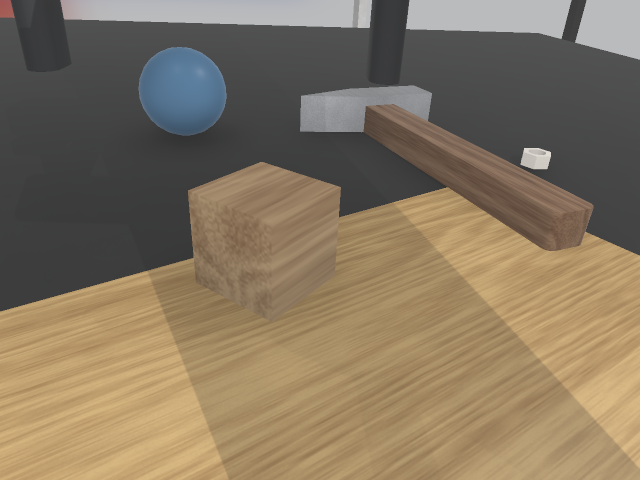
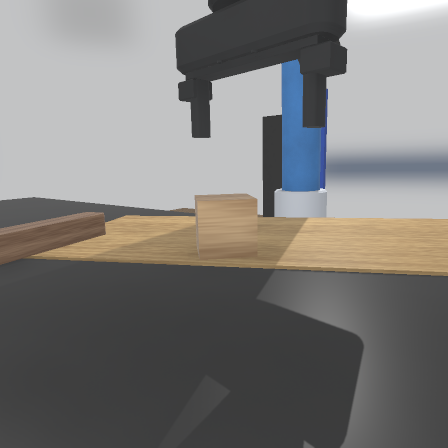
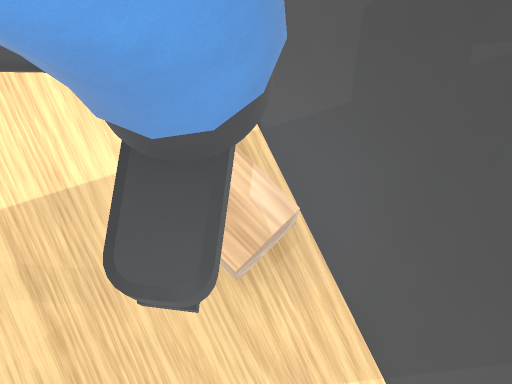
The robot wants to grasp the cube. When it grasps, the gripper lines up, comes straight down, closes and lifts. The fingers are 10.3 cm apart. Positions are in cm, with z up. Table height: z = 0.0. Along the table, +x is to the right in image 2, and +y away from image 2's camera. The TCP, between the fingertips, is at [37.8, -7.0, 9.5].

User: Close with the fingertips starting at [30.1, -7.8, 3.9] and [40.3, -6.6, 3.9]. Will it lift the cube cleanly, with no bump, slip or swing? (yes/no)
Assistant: yes
